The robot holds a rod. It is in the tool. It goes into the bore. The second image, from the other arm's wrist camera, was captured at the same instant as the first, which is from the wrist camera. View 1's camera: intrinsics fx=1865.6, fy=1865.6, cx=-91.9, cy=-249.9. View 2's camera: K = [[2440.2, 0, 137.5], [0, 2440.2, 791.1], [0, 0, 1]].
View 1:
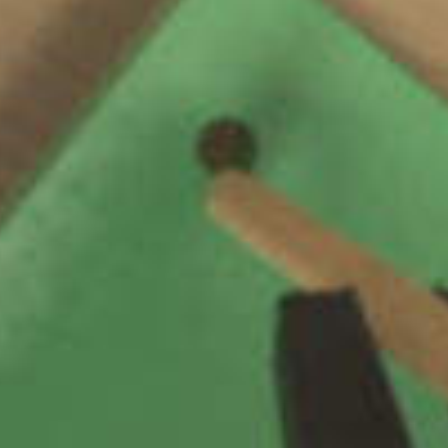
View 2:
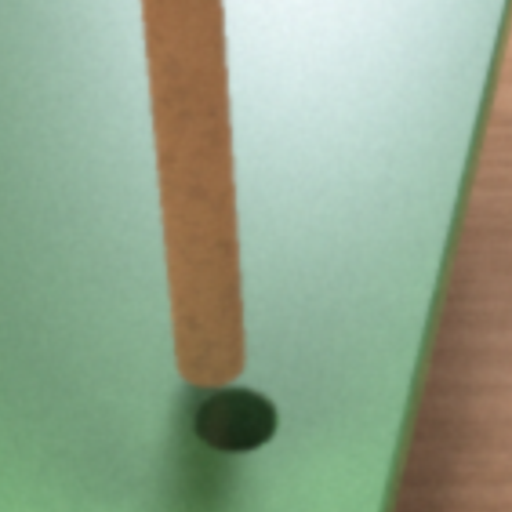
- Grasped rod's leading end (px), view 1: (231, 196)
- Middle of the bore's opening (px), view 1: (227, 148)
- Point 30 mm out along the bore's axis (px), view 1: (316, 202)
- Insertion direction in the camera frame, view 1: [-0.06, 0.07, 1.00]
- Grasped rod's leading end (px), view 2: (211, 364)
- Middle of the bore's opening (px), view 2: (235, 419)
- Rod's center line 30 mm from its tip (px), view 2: (184, 34)
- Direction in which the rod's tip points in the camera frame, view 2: [0.08, 0.54, 0.84]
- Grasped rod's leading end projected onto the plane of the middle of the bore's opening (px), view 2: (211, 380)
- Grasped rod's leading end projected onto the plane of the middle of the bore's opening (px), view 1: (226, 193)
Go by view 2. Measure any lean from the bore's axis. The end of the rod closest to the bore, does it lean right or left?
It leans right.
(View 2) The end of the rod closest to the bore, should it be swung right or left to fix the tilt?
It should be swung left.
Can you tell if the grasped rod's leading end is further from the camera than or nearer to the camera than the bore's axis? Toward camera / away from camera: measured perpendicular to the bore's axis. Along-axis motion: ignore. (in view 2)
Further
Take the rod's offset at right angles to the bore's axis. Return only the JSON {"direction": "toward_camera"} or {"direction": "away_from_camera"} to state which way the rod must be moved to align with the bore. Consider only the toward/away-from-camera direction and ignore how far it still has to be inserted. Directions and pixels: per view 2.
{"direction": "toward_camera"}
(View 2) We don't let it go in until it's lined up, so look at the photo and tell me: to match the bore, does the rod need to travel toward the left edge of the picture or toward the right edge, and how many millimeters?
Toward the right edge, 1.8 mm
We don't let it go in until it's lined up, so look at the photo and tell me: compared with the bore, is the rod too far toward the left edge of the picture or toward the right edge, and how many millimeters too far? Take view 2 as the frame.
Toward the left edge, 1.8 mm
